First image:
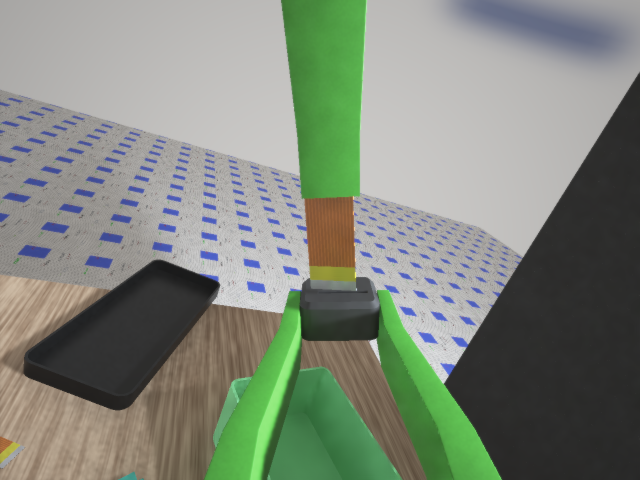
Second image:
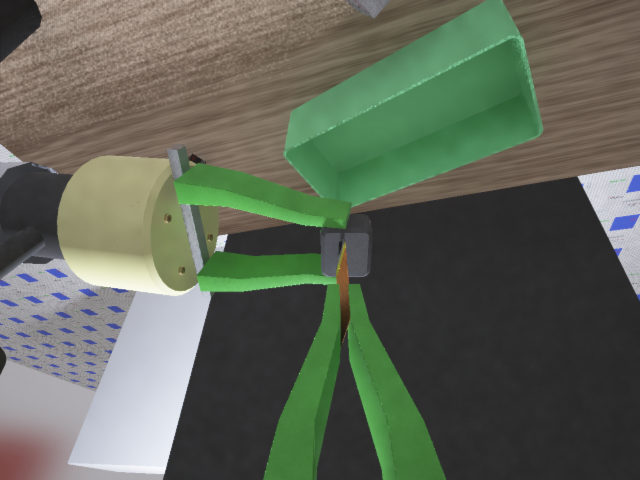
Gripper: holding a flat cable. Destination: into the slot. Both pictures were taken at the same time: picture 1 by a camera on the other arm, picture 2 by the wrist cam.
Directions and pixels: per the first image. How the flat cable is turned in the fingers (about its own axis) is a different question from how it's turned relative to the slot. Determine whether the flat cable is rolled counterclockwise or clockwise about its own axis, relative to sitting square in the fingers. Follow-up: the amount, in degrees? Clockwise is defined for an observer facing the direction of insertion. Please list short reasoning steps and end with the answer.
Across its tip, its midline runs from (311, 288) to (355, 290)
Square in the fingers, that would run from (311, 290) to (355, 288)
So it's rolled about 13° clockwise
Answer: Clockwise, 13°
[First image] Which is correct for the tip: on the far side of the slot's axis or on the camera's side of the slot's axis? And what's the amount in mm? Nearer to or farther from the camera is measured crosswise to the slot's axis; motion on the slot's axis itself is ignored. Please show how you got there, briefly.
The first image: tip at (333, 289), slot at (342, 291)
The second image: tip at (340, 253), slot at (340, 257)
Let g be the gap along the axis, d the offset away from the first image's camera, and s the offset to the right in the first image
s ≈ -3.7 mm
In the first image it looks 0.9 mm out along the axis: 0.89 g + 0.46 d + 0.01 s = 0.9
In the second image it looks -0.1 mm across the axis (right is positive): 1.0 d - 0.08 s = -0.1
Solving: g = 1.3 mm, d = -0.4 mm
Answer: Camera's side, 0.4 mm
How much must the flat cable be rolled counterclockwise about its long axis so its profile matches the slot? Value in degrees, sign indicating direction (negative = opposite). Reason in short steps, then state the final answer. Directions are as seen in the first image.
Across its tip, its midline runs from (311, 288) to (355, 290)
Matched to the slot, that would run from (311, 290) to (355, 288)
So it's rolled about 13° clockwise
Answer: 13
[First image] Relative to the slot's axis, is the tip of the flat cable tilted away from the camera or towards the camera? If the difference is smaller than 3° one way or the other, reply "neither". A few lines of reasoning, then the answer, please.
Tip at (333, 289)
30 mm back along its center line: (329, 217)
If it were straight, that would be at (332, 217)
The difference has a component of 0.2 px away from the camera
At about 0.73 px/mm, that's 0.2 / 0.73 = 0.3 mm
Its back end leans asin(0.3 / 30) = 1° that way, so its tip points towards the camera
Answer: neither
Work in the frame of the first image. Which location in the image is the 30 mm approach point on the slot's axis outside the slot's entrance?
(342, 220)
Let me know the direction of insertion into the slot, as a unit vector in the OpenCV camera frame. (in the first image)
[0.02, 0.94, 0.33]
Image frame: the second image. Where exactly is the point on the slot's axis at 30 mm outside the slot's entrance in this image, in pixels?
(342, 295)
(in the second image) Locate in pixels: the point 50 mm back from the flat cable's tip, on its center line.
(344, 319)
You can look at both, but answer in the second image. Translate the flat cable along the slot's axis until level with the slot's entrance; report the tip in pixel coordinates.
(340, 251)
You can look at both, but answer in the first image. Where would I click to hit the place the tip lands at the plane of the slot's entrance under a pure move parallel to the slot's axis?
(333, 292)
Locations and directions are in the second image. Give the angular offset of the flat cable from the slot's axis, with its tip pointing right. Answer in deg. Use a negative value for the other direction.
-1
